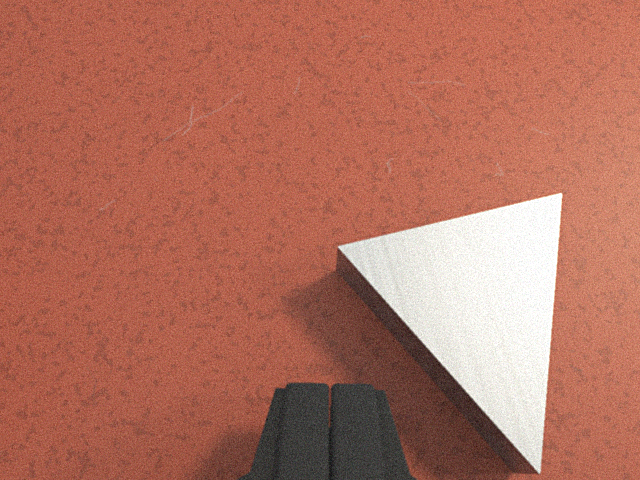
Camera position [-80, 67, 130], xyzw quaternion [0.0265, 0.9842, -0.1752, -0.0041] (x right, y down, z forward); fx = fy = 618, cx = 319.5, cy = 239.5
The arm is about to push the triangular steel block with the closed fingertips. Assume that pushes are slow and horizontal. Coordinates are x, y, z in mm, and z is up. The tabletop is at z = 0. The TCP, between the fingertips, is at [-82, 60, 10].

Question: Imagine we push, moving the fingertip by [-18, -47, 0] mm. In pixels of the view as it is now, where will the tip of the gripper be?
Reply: [399, 188]

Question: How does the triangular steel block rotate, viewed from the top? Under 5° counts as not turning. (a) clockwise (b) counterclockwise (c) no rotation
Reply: a
